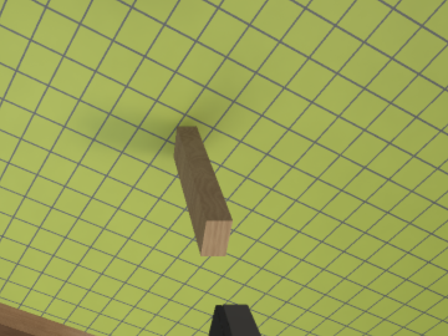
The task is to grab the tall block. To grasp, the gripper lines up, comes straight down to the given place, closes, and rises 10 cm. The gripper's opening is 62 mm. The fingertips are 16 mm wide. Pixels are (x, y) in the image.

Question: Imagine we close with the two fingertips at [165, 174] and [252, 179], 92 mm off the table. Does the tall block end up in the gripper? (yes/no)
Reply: no
